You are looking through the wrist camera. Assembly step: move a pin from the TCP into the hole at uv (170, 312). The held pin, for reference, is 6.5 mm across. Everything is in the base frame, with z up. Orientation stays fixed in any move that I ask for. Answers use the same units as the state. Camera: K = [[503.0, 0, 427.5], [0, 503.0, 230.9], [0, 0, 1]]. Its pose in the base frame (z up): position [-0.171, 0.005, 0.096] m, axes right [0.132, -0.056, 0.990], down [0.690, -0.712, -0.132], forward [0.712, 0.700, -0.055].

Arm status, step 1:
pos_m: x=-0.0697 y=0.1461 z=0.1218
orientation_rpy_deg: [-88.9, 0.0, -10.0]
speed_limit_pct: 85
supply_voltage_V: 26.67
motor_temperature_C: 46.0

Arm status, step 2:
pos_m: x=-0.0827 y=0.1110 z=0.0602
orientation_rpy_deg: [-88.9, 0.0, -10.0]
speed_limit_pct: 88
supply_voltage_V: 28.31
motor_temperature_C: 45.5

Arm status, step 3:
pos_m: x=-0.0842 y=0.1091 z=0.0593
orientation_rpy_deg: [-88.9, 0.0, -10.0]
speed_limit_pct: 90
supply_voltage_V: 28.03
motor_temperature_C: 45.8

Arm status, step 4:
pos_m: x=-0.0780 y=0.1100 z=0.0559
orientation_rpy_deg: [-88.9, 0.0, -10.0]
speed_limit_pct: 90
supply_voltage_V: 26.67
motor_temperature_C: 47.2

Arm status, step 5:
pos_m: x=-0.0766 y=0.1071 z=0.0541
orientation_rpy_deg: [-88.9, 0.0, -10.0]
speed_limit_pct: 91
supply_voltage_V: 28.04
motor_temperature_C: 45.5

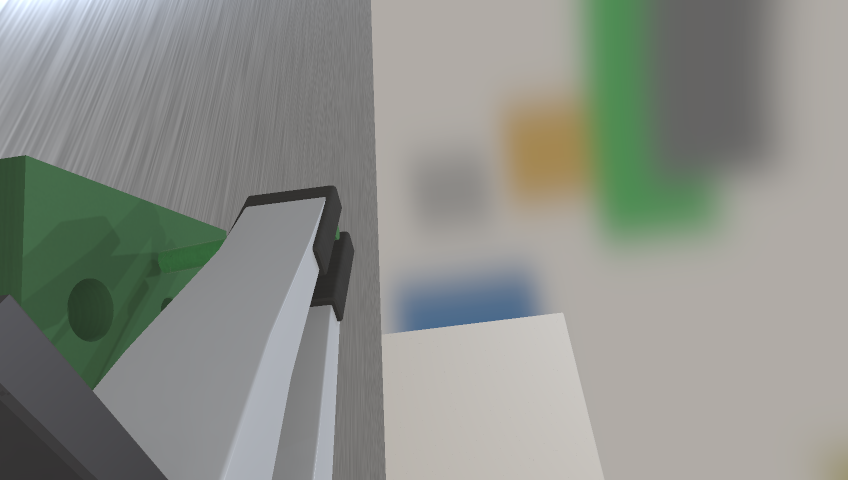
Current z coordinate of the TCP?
0.0541 m
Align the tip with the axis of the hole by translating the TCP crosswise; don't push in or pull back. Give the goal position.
x=-0.0648 y=0.0988 z=0.0541
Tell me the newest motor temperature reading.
45.5 C
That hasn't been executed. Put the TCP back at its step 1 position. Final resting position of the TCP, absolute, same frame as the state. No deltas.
x=-0.0697 y=0.1461 z=0.1218
